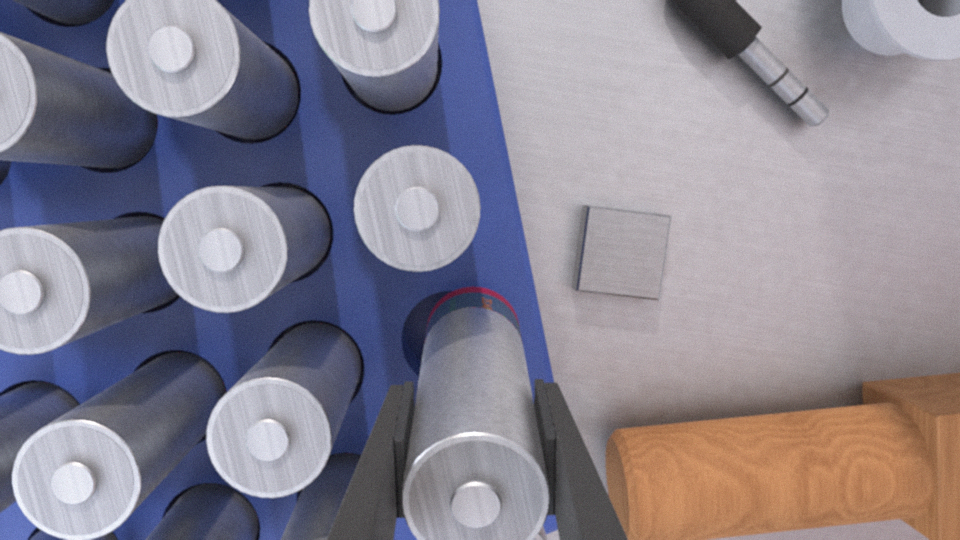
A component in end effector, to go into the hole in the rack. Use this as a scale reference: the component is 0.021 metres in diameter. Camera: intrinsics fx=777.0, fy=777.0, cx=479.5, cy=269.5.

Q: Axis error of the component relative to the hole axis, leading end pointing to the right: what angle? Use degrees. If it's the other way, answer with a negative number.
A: 3
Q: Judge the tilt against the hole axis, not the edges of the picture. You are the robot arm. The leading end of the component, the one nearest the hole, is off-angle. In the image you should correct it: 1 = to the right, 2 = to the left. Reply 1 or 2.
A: 2
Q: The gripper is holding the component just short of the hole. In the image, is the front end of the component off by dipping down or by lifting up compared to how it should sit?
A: up
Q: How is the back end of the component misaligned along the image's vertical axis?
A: Tilted down
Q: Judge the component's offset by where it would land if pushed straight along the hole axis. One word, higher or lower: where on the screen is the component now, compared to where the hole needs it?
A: higher
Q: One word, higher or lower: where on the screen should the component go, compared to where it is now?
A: lower
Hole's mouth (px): (450, 339)
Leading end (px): (473, 330)
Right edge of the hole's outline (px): (499, 339)
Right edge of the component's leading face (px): (519, 330)
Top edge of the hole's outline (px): (450, 290)
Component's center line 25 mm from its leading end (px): (473, 374)
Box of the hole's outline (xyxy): [401, 290, 499, 387]
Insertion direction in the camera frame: [-0.06, -0.10, 0.99]
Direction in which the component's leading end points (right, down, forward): [-0.01, -0.27, 0.96]
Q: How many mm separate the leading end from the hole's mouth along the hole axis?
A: Can't tell exactly from nearly end-on: probably 5 to 24 mm. A side view would settle it.
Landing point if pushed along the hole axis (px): (471, 324)
